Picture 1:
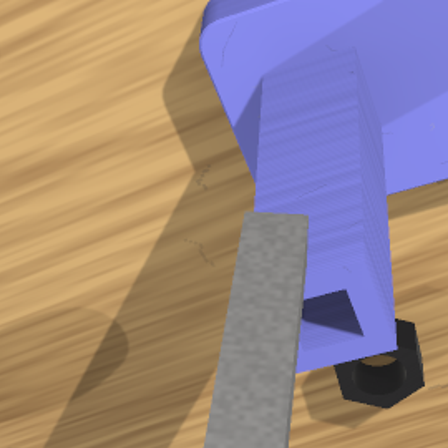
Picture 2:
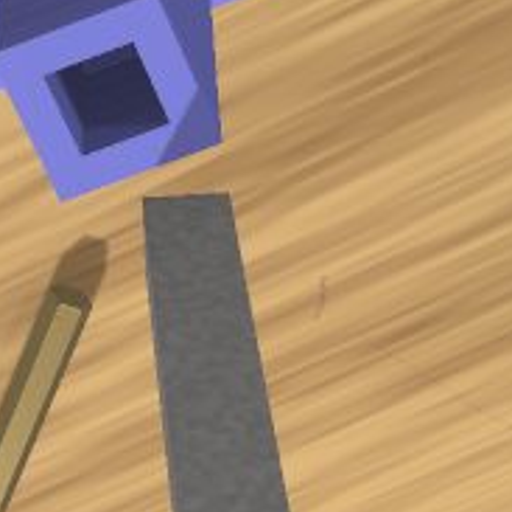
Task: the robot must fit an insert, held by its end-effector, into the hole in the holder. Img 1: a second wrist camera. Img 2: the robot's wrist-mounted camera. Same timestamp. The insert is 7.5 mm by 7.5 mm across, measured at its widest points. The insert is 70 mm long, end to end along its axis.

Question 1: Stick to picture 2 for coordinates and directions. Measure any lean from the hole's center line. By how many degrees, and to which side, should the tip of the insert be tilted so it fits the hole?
3.1° to the right
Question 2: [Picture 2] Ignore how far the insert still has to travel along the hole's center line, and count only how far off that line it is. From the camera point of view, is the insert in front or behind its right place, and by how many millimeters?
Behind, 12.5 mm
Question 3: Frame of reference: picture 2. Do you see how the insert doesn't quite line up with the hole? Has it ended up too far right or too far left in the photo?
It's ended up too far right.
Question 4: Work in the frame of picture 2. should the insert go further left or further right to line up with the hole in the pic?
further left
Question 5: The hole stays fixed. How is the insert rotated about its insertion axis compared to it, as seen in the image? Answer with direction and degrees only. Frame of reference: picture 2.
clockwise 20.1 degrees
